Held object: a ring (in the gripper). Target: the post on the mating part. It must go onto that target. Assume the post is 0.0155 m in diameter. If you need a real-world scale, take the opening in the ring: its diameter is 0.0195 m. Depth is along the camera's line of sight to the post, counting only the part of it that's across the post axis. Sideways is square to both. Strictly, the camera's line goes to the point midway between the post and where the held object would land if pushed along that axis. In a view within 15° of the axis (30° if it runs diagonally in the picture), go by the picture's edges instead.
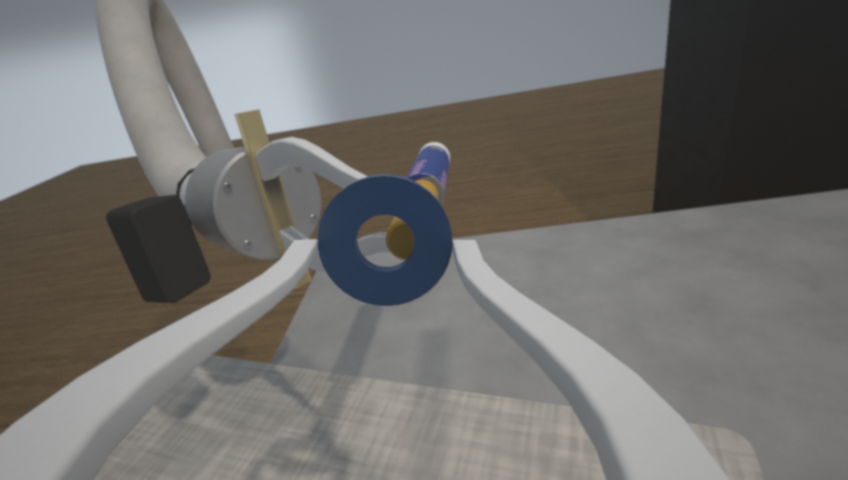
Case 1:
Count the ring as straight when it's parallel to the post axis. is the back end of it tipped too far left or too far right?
right
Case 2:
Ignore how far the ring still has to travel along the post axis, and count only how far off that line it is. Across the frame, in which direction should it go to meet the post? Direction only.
right
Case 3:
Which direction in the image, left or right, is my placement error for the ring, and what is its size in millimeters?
Left, 7.0 mm
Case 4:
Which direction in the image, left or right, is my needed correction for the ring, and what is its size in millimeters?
Right, 7.0 mm
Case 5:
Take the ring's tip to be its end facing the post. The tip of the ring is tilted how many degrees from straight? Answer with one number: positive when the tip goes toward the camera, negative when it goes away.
-7.4°
